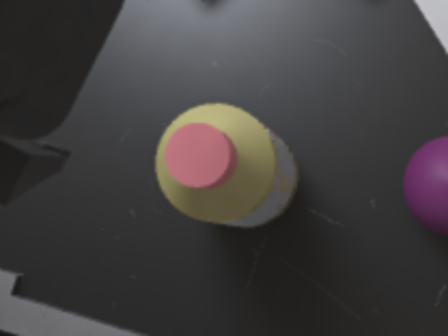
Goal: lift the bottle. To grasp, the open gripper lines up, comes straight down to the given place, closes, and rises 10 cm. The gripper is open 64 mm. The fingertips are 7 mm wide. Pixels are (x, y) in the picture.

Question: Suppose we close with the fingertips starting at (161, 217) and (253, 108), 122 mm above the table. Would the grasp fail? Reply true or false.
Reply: false
